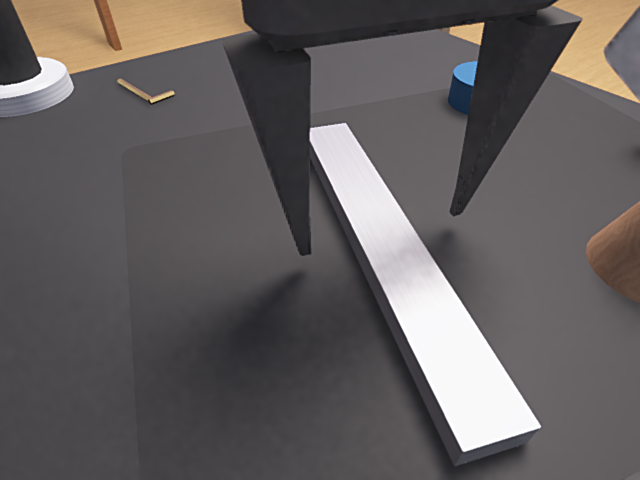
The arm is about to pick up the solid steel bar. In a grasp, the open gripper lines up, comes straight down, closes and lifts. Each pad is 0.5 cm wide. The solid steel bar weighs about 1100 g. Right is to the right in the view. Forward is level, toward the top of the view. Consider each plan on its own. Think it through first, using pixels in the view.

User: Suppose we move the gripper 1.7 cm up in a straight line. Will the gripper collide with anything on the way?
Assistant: Path of the gripper's tip: [383, 232] to [386, 210]
Height above the table: 1.2 cm to 2.9 cm
Nothing is in the way.
Answer: No.

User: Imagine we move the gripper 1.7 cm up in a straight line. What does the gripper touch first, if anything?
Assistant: Path of the gripper's tip: [383, 232] to [386, 210]
Height above the table: 1.2 cm to 2.9 cm
Nothing is in the way.
Answer: Nothing

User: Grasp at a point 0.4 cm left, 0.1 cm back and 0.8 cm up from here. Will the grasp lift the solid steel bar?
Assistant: Open fingertips: [303, 243] and [448, 206]
Their height above the table: 2.0 cm
Way in: clear.
Between the pads: nothing. They close 0.3 cm short of it.
Answer: No
